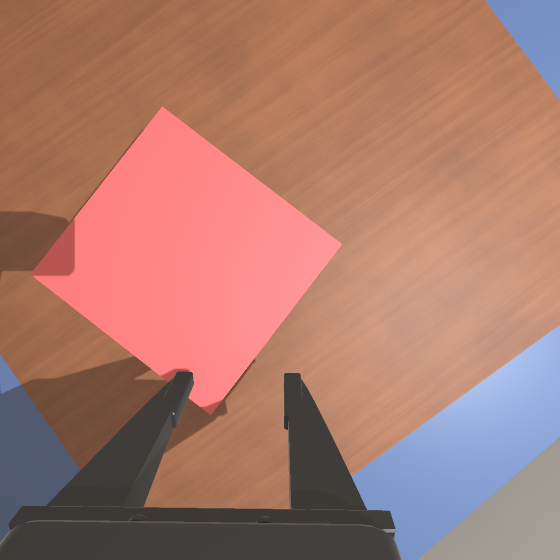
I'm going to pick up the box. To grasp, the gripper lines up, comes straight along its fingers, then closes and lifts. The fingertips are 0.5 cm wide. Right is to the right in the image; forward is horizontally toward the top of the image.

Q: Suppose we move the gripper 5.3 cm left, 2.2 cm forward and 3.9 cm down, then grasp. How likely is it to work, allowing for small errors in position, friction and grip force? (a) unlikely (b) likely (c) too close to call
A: a

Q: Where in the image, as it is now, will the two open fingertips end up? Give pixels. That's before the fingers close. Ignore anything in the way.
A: (125, 324) and (198, 325)

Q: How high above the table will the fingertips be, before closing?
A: 0.9 cm

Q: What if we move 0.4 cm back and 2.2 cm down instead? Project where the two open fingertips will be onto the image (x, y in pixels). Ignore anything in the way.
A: (203, 374) and (283, 375)

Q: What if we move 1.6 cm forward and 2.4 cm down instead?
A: (205, 338) and (283, 339)
